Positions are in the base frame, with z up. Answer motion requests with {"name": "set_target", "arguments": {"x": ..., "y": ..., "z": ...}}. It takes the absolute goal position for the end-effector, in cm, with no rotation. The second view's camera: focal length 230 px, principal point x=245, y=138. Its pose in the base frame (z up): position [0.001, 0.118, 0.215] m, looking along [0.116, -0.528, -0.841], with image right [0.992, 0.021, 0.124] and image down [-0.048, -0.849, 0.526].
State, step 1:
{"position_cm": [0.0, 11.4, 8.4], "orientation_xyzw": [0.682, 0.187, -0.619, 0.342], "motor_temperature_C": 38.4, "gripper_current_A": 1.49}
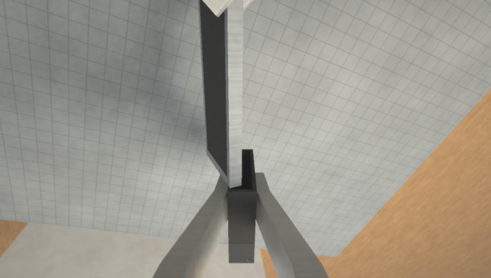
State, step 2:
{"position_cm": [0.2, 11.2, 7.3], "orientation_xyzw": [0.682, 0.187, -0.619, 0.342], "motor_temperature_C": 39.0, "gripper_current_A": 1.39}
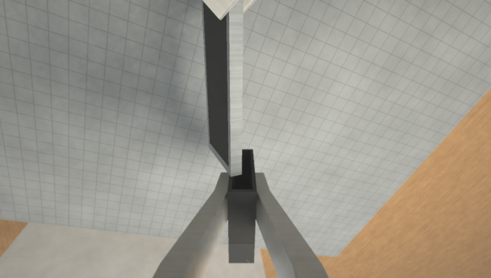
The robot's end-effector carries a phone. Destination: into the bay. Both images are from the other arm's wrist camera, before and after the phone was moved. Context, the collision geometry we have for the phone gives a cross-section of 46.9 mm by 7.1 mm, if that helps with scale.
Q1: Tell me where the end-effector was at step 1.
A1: [0.0, 11.4, 8.4]
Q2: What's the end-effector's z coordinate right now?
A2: 7.3
